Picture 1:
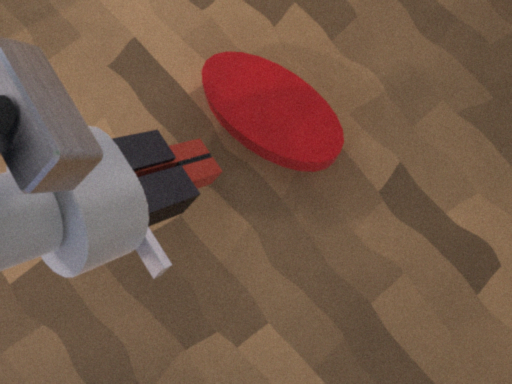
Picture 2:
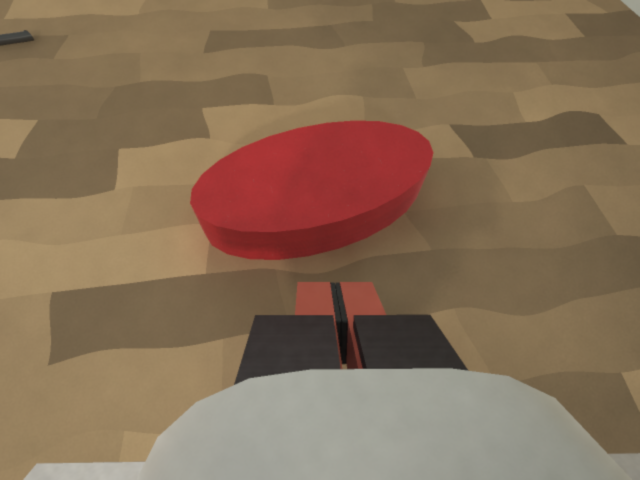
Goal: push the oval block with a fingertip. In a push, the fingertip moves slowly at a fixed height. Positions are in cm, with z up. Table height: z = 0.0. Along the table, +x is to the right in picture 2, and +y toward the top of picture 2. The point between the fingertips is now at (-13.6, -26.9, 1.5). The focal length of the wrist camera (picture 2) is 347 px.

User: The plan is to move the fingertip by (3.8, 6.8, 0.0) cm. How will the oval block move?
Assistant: It slides, and turns counterclockwise by about 25° (seen from above).
